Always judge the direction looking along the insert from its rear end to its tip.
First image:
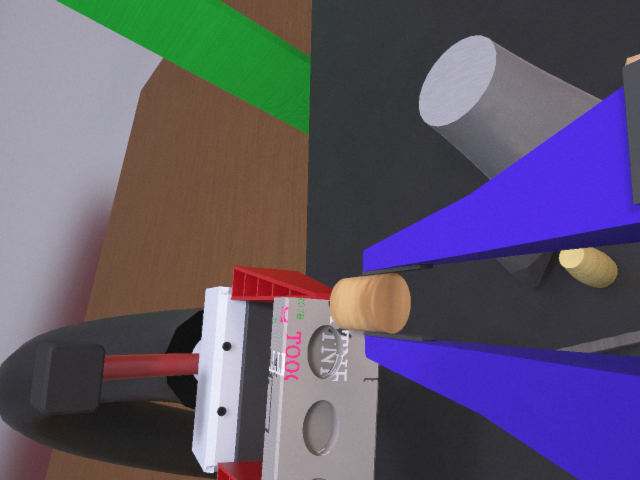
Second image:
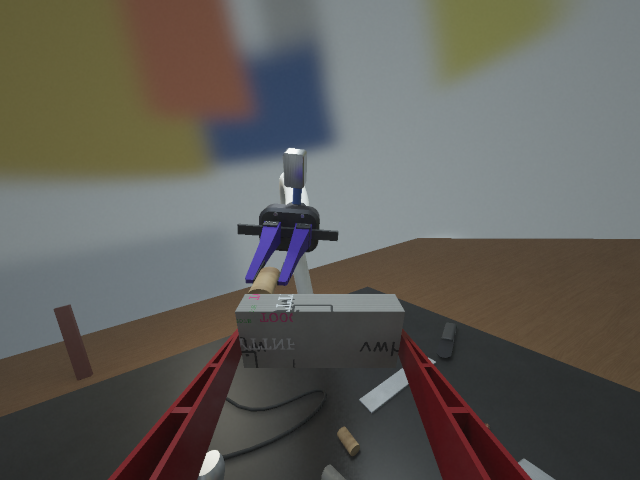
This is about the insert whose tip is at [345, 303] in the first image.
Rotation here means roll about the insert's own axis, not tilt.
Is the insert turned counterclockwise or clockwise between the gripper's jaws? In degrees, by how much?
4° clockwise
